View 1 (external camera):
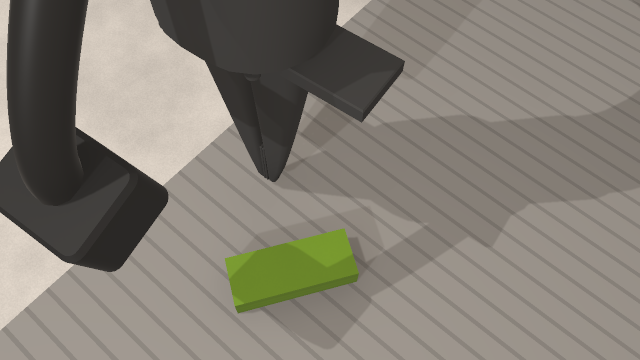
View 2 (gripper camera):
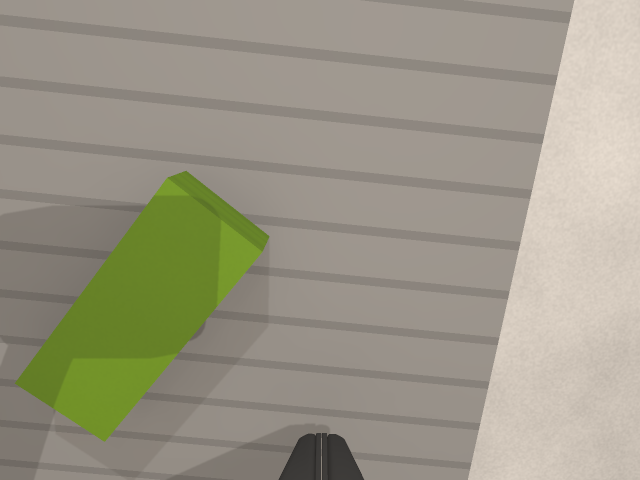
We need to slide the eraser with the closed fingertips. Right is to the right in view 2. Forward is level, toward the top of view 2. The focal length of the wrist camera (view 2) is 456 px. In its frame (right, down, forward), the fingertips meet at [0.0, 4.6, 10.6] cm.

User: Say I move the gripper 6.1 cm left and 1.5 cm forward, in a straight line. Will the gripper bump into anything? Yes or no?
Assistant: Yes
